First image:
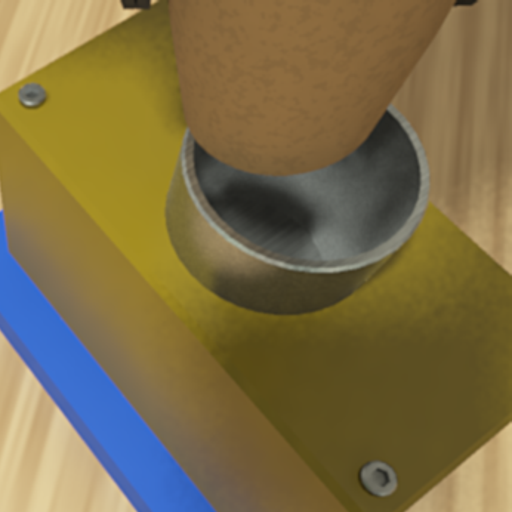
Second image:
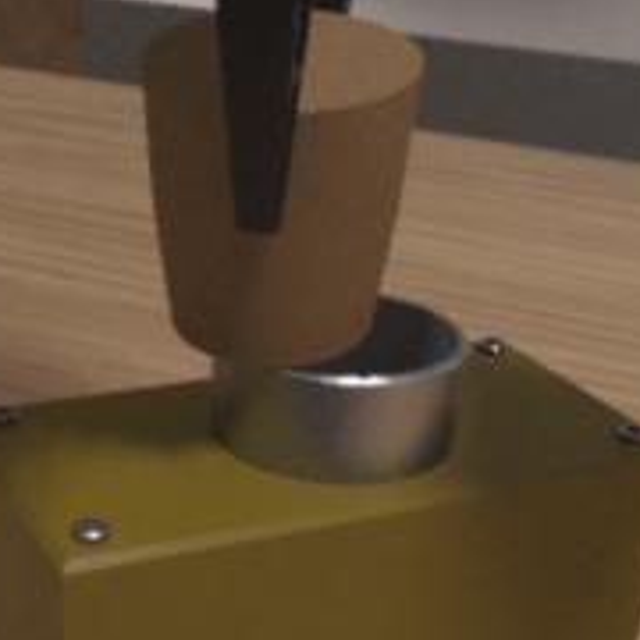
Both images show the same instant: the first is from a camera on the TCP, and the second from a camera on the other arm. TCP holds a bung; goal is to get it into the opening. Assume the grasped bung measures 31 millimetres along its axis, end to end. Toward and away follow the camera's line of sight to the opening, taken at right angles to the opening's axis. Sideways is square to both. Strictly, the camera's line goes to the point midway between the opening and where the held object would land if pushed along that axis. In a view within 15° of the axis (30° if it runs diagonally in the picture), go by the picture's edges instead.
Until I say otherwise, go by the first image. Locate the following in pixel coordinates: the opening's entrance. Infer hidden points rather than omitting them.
[305, 161]
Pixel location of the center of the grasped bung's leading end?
[279, 96]
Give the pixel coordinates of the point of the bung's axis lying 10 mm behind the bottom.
[292, 37]
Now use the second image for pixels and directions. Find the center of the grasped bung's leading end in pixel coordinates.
[271, 314]
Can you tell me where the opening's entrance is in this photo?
[341, 330]
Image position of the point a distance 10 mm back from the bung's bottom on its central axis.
[274, 240]
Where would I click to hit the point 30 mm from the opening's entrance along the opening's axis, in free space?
[368, 80]
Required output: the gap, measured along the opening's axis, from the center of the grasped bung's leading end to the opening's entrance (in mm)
2.2 mm
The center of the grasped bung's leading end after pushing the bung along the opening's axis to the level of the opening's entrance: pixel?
[269, 331]
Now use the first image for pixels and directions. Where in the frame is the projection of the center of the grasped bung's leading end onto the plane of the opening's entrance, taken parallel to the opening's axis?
[273, 108]
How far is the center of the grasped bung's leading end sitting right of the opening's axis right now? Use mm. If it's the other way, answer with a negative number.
-7.1
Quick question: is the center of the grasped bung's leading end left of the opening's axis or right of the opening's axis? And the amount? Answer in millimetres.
left, 7.1 mm
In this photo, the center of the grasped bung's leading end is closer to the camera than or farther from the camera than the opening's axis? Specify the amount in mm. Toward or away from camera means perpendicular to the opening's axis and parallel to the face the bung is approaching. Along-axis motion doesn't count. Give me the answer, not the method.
farther, 6.3 mm
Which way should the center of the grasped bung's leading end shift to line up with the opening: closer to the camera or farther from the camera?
closer
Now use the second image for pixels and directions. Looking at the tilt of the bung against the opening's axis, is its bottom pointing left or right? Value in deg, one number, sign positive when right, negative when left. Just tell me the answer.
2
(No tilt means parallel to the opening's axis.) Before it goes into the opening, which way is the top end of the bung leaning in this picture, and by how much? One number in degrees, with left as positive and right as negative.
2°
